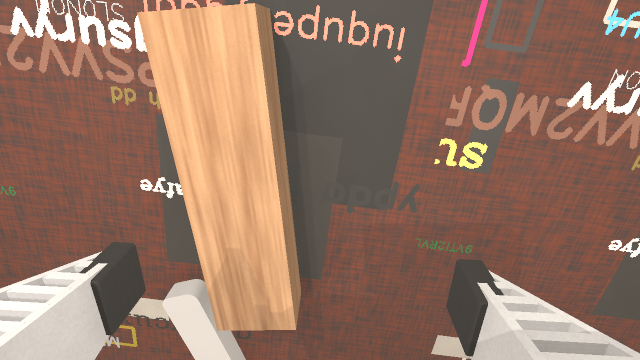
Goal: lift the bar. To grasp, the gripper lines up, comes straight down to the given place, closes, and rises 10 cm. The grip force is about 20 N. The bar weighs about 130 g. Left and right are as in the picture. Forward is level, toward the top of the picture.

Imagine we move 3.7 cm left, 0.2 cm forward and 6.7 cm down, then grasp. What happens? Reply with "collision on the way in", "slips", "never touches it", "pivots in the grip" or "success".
success

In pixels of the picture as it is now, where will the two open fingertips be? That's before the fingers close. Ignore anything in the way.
[141, 175] and [332, 183]

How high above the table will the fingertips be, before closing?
1.7 cm

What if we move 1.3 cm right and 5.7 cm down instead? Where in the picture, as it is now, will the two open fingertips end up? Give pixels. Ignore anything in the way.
[234, 190] and [441, 199]

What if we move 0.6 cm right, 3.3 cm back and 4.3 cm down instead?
[218, 266] and [423, 277]
